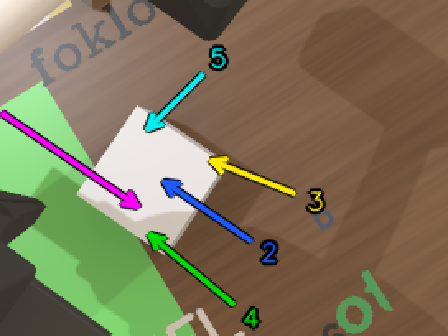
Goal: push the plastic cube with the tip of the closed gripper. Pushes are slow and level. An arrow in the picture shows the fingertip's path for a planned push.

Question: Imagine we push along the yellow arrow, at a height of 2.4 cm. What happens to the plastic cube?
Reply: It slides, and turns counterclockwise by about 10° (seen from above).
